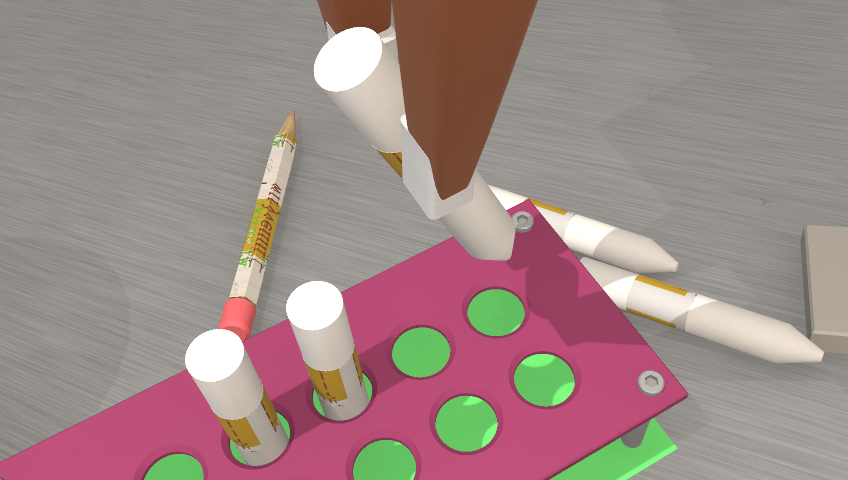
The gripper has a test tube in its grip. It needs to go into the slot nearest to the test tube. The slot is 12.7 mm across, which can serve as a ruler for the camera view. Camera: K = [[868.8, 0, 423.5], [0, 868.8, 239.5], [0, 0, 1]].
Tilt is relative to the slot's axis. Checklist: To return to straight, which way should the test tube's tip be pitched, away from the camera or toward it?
The tip should be pitched 9° toward the camera.

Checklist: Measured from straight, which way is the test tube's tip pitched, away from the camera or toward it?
The tip is pitched 9° away from the camera.

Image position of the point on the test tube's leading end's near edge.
(505, 260)

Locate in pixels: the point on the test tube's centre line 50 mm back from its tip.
(389, 111)

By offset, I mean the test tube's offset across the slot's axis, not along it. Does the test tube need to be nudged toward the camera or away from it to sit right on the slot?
Away from it

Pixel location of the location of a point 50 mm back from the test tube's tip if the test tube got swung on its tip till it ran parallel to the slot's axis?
(511, 57)

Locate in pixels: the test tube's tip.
(505, 254)

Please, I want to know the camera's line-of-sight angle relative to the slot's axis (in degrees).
30°

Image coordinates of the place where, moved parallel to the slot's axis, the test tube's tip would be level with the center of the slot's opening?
(503, 328)

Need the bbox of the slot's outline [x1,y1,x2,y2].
[467, 283, 525, 333]

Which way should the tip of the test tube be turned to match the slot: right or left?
Left

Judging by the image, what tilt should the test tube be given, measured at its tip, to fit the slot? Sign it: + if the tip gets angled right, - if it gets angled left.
-20°

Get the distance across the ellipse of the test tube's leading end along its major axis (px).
13 px

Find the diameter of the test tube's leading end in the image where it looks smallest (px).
11 px

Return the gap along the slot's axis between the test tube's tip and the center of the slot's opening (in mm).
28.5 mm

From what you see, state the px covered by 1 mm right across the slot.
4.6

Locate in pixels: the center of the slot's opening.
(496, 308)

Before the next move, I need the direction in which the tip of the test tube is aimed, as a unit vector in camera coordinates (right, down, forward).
[0.40, 0.42, 0.81]

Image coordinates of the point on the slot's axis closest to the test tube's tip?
(497, 232)
